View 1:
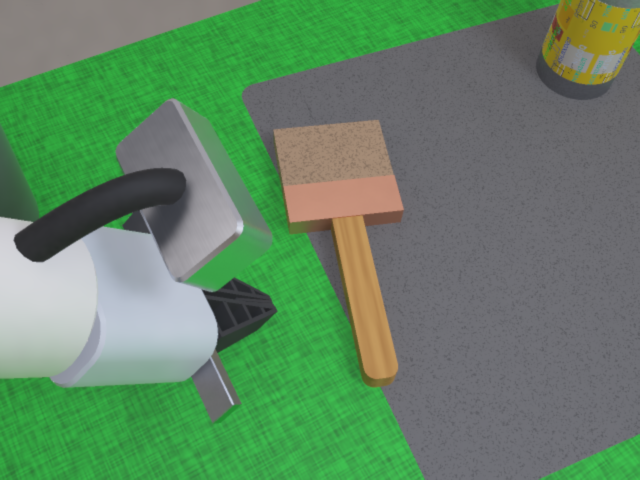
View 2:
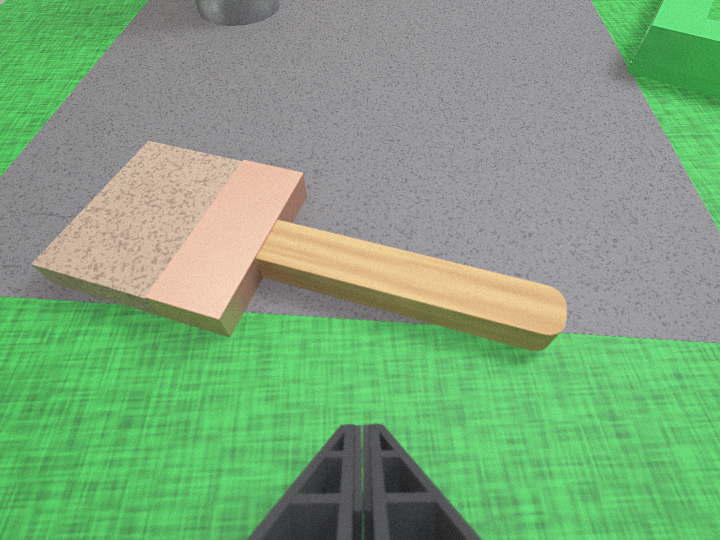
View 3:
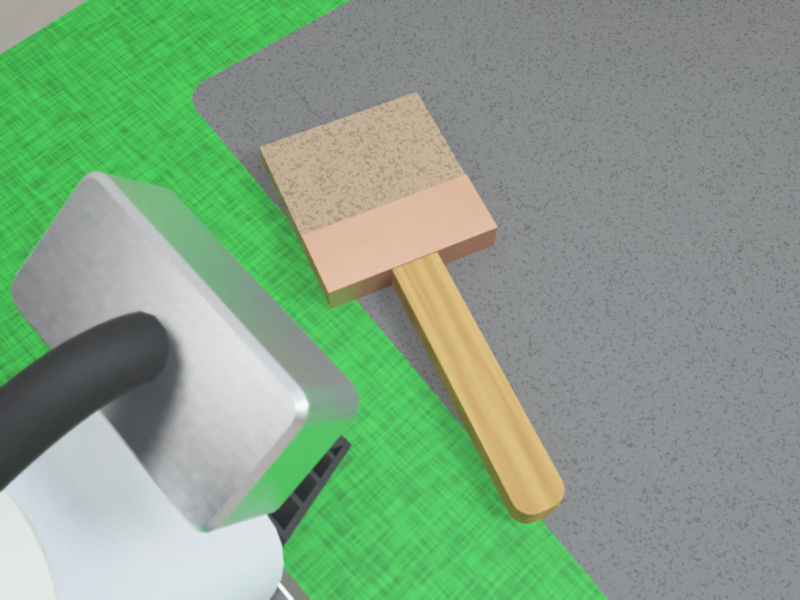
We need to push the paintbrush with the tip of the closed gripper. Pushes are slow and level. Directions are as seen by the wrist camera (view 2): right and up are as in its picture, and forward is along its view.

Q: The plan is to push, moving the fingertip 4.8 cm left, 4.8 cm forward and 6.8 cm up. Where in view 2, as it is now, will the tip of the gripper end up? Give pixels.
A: (235, 217)

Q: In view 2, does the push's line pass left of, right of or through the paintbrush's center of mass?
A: Through it

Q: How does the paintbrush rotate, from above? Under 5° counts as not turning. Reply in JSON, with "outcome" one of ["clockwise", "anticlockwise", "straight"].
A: {"outcome": "straight"}
